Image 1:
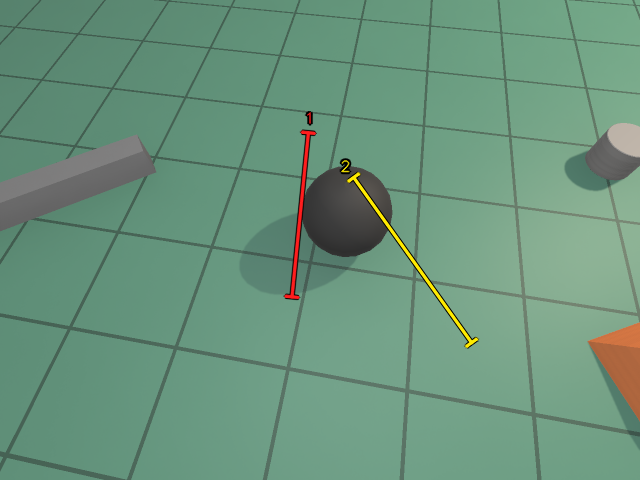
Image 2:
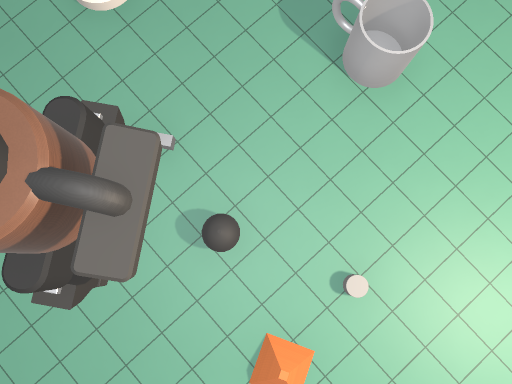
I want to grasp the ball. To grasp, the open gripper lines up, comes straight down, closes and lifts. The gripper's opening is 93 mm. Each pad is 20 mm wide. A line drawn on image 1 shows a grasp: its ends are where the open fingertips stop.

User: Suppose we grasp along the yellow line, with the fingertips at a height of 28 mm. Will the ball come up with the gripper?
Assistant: No.
